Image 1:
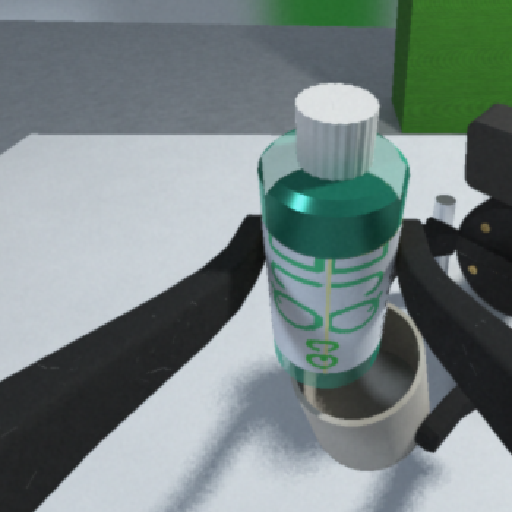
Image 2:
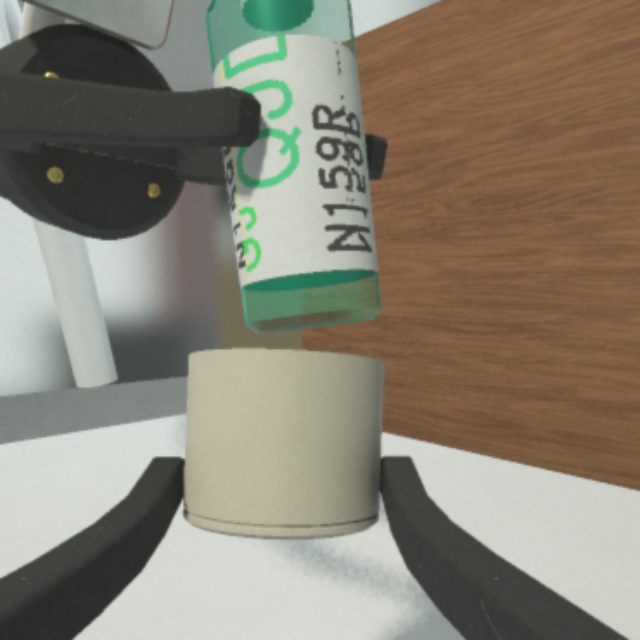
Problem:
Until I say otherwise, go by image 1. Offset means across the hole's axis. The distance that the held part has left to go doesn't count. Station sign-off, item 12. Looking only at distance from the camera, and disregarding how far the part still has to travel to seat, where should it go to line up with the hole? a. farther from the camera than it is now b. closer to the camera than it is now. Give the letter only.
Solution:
b

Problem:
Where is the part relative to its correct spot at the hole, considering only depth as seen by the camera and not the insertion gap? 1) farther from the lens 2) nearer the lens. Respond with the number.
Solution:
1

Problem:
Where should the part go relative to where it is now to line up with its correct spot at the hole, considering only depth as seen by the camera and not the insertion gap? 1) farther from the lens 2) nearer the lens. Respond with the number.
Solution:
2

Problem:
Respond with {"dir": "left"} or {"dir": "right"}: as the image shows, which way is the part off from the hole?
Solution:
{"dir": "left"}

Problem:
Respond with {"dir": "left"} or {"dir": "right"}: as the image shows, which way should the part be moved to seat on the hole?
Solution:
{"dir": "right"}

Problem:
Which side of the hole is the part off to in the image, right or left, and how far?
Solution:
Left, 6.9 mm

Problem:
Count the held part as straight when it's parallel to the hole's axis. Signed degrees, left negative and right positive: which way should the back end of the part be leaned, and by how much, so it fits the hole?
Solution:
-11°
